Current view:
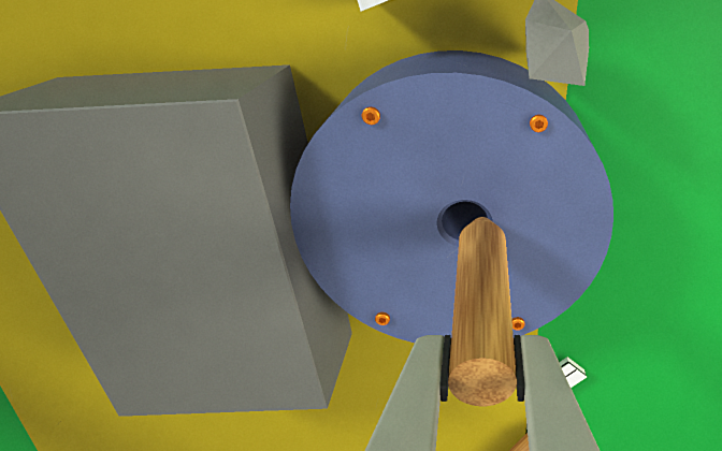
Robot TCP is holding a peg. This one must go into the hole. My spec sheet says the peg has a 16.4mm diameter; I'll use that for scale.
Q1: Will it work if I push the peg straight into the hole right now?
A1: No. Move the peg 6 mm left. Then guide it straight in.
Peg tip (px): (482, 225)
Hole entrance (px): (464, 224)
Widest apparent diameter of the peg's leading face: 20 px
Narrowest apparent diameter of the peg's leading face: 17 px
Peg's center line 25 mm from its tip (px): (482, 268)
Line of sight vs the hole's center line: 33°
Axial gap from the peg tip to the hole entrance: 1 mm
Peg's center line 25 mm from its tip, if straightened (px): (482, 268)
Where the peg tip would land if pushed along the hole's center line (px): (482, 223)
